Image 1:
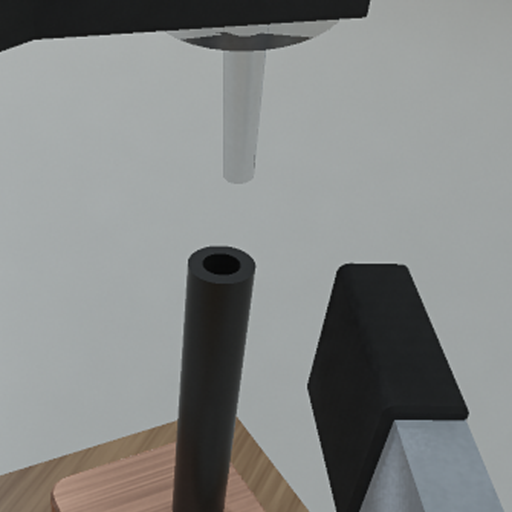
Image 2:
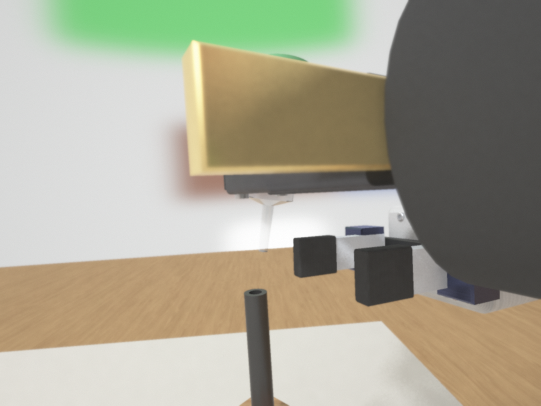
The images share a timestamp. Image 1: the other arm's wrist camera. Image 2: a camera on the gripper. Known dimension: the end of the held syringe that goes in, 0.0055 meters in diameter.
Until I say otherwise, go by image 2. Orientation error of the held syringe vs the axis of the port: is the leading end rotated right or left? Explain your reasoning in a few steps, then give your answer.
Leading end at x=263, y=251
20 mm back along its center line: x=267, y=209
If it were straight, that would be at x=260, y=209
The difference has a component of 7.2 px right
At about 2.11 px/mm, that's 7.2 / 2.11 = 3.4 mm
Its back end leans asin(3.4 / 20) = 10° that way, so its leading end points left
=> left

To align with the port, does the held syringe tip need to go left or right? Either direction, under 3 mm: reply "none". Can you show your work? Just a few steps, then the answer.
Leading end at x=263, y=251, port at x=255, y=292
Gap along the axis ≈ 18.7 mm
Pushed straight in, it lands at x=265, y=289
Its miss has a component of 10.4 px right
Scale that way ≈ 2.11 px/mm
Offset = 10.4 / 2.11 = 4.9 mm
=> left

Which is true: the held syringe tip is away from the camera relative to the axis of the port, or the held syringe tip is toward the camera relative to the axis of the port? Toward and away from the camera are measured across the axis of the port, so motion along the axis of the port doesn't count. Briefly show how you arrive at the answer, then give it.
Image 2: leading end at x=263, y=251, port at x=255, y=292
Image 1: leading end at x=238, y=174, port at x=221, y=264
Let g be the gap along the axis, d the offset away from image 2's camera, and s the offset to the right in image 2
s ≈ 4.9 mm
In image 2 it looks 18.5 mm out along the axis: 0.95 g + 0.31 d - 0.01 s = 18.5
In image 1 it looks 1.1 mm across the axis (right is positive): 0.98 d - 0.21 s = 1.1
Solving: g = 18.8 mm, d = 2.2 mm
=> away
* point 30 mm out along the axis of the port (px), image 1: x=239, y=80
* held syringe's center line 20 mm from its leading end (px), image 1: x=244, y=39
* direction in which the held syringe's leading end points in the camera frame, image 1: [0.08, 0.64, 0.77]
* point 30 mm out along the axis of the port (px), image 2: x=251, y=228
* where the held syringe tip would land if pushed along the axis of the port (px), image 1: x=227, y=283

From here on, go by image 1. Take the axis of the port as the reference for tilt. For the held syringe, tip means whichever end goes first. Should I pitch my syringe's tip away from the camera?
No.

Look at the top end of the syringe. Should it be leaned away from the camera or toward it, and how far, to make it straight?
Away from the camera, 9 degrees
